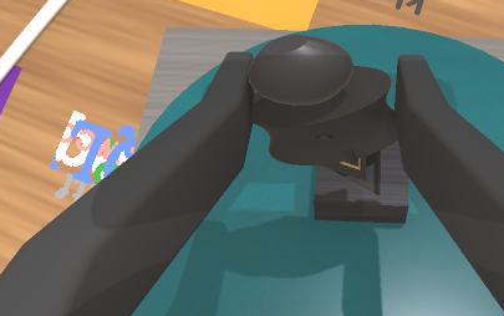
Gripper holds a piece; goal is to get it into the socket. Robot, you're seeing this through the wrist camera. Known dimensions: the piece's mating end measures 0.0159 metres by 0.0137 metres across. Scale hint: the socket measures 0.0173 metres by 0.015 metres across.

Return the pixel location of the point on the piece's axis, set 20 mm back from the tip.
(321, 110)
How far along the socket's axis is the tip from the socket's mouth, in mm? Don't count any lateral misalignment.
21.5 mm
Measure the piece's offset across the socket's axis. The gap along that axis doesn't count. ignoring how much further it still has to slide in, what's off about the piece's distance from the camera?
it's too close
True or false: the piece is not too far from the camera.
True
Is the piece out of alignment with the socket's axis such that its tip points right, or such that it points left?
Right
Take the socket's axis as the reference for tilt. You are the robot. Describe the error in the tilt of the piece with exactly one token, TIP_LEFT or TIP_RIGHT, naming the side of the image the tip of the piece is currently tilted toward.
TIP_RIGHT
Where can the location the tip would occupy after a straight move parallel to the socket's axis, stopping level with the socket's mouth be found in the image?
(346, 200)
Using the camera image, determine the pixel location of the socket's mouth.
(362, 168)
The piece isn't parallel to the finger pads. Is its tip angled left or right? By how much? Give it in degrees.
19° right
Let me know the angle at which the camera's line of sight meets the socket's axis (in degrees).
32
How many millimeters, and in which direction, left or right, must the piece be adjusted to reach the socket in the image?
3.8 mm, right
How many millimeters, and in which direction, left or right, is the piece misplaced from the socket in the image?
3.8 mm, left
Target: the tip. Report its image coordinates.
(348, 157)
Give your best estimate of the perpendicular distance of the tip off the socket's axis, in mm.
11.2
